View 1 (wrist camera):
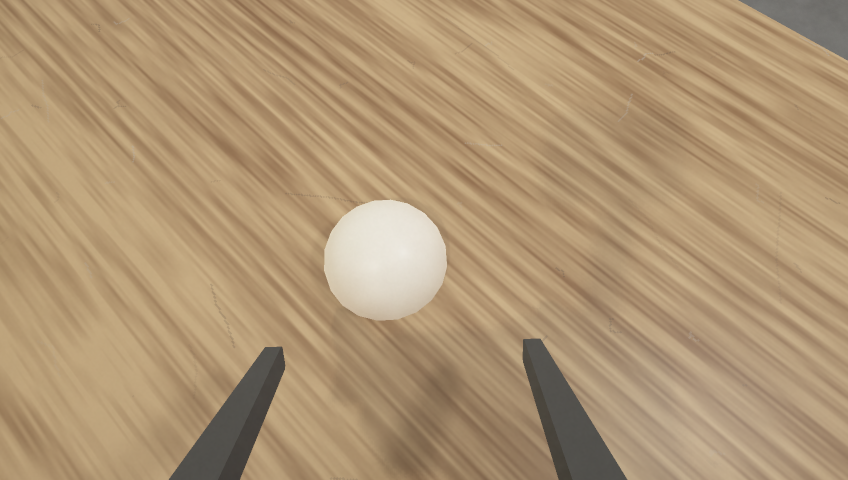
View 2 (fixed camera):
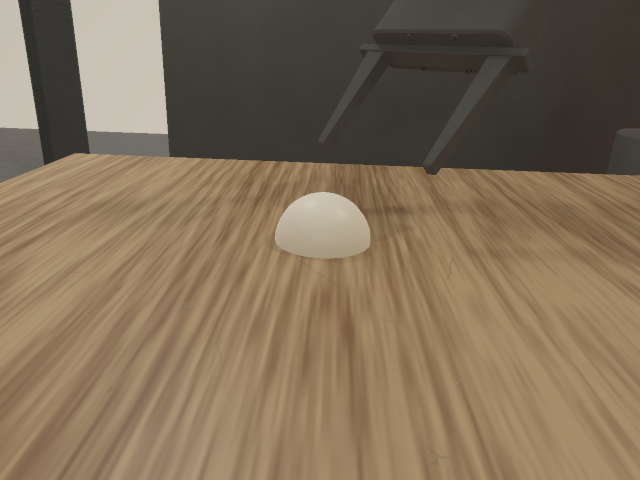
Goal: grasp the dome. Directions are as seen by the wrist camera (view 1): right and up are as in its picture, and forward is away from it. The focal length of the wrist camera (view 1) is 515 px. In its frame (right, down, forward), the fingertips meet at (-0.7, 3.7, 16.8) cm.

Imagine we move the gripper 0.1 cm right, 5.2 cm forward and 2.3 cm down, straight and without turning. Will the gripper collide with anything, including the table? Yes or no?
Yes
